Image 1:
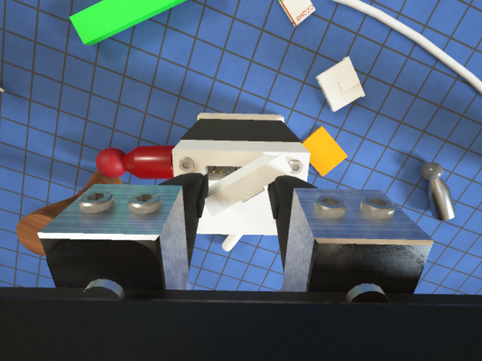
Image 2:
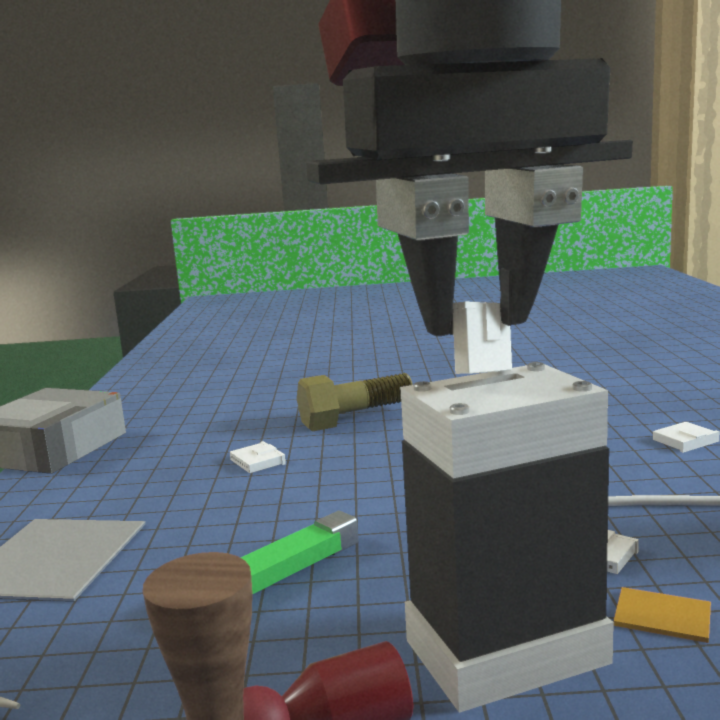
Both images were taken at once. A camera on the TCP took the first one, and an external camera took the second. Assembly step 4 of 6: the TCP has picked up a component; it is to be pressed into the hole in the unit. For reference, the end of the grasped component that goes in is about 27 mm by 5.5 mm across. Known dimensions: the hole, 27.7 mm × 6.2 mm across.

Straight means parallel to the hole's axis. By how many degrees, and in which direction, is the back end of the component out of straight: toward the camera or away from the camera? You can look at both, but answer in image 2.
15°, away from the camera

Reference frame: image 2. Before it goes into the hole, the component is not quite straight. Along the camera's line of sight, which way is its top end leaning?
Away from the camera
